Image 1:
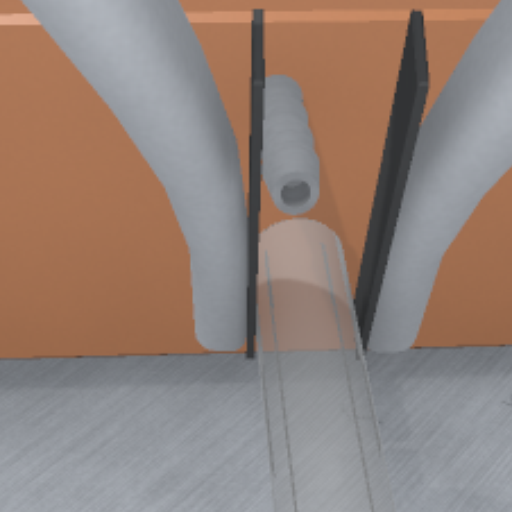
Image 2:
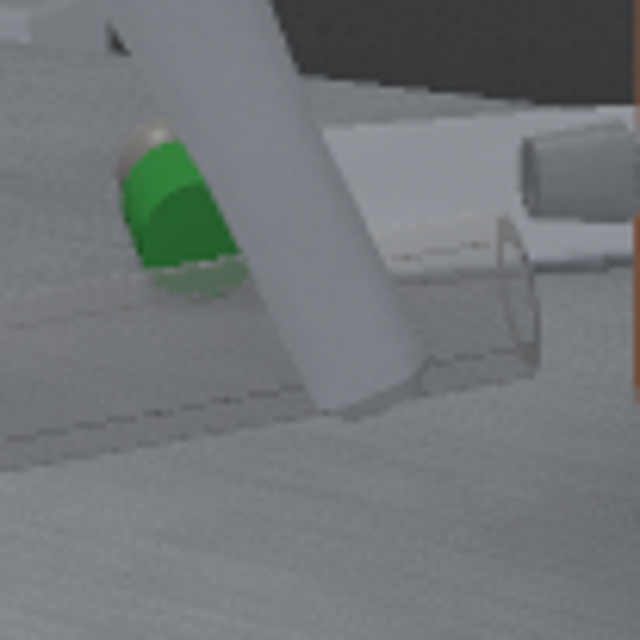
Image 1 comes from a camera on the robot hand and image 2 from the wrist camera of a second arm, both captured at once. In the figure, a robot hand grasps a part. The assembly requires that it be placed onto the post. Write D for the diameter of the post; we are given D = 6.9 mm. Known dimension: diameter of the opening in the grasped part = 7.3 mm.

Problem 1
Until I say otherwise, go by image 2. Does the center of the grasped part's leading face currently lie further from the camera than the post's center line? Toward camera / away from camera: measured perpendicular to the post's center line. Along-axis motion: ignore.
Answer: Yes
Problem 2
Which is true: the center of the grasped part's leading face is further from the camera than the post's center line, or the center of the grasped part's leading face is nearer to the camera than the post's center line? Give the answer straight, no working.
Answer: Further
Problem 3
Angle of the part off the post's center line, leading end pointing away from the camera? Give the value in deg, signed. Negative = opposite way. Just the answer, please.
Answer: -2
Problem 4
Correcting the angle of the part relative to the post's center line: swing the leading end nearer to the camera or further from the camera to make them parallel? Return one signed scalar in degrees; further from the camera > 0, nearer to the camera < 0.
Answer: 2
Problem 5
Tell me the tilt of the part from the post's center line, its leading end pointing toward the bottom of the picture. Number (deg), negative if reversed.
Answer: -6
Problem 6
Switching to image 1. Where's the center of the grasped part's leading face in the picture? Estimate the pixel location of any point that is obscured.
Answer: (295, 256)
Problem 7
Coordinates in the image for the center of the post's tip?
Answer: (295, 193)
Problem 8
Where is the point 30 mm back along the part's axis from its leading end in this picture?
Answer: (324, 445)
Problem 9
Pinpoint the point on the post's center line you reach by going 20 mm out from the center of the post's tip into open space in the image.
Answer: (315, 289)
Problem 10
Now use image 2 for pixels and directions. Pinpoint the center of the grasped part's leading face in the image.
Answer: (518, 293)
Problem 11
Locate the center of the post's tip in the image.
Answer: (528, 177)
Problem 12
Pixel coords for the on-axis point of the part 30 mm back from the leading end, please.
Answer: (67, 373)
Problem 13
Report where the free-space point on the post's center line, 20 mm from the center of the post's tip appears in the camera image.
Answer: (223, 196)
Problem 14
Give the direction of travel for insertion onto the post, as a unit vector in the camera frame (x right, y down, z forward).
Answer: [1.00, -0.06, 0.06]
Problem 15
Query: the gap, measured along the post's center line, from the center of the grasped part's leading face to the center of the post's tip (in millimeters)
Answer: 0.8 mm
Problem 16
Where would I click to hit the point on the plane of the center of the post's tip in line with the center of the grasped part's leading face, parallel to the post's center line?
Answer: (529, 292)
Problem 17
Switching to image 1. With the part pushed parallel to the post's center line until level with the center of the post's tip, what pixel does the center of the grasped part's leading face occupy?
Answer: (294, 253)
